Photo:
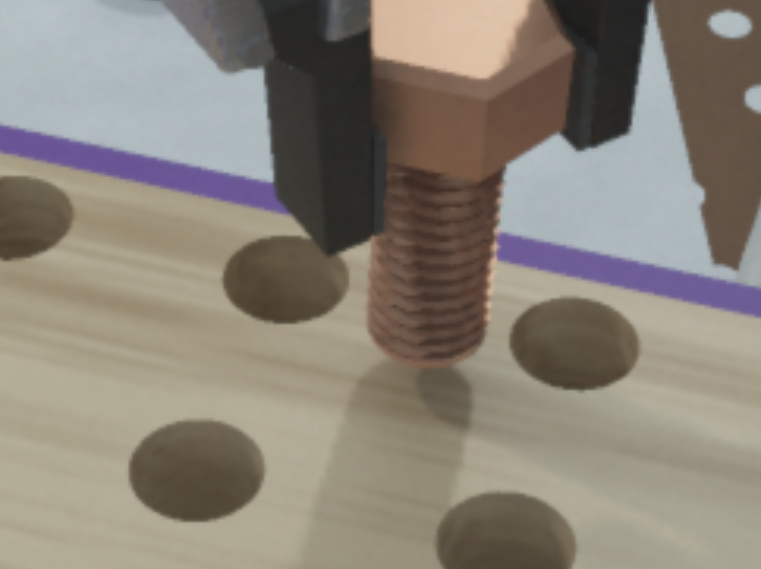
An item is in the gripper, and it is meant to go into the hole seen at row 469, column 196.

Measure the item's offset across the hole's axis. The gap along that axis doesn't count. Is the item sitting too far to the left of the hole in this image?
No
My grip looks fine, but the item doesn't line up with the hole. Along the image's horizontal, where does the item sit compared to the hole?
To the right of it.
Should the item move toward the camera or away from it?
toward
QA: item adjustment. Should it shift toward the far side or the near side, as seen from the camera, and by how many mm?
Near side, 23.7 mm
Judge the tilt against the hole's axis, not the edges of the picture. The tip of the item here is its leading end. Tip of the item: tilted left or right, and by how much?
Left by 2°
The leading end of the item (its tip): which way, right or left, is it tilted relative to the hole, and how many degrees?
Left, 2°
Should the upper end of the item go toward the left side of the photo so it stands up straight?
Yes
